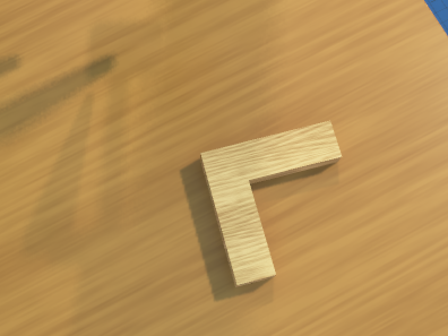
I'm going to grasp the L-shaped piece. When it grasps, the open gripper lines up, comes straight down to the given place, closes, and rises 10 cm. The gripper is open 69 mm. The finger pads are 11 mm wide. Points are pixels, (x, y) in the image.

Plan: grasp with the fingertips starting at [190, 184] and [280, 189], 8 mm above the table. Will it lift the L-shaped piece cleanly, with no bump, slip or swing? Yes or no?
Yes
